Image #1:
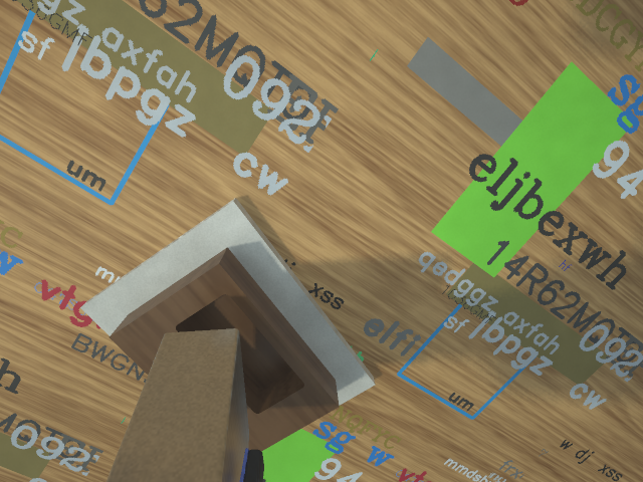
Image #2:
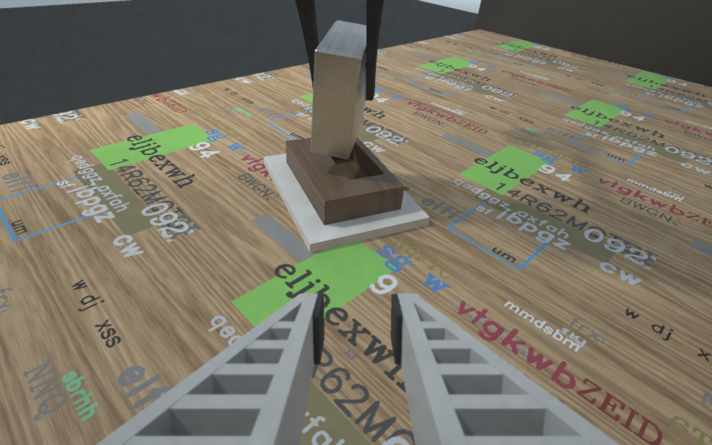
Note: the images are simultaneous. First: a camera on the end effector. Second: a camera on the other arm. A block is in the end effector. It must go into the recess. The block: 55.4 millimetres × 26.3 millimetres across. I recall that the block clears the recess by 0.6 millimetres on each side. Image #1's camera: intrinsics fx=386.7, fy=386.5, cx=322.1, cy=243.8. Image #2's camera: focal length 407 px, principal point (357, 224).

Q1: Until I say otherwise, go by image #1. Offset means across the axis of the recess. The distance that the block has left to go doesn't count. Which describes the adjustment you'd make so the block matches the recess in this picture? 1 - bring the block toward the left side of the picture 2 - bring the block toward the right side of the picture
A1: 2
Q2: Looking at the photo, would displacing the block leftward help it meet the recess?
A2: No
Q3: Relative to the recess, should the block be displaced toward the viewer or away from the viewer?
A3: Toward the viewer
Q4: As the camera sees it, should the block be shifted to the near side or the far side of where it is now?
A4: the near side
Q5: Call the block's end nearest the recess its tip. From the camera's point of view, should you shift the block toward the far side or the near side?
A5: The near side
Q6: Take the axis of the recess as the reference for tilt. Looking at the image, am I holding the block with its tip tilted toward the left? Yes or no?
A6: Yes
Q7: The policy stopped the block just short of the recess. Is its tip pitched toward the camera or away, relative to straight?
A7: Its tip is pitched toward the camera.
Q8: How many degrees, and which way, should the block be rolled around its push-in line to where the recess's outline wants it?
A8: 33.9° counterclockwise.
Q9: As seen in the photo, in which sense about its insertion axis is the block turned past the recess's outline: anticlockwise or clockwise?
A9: clockwise
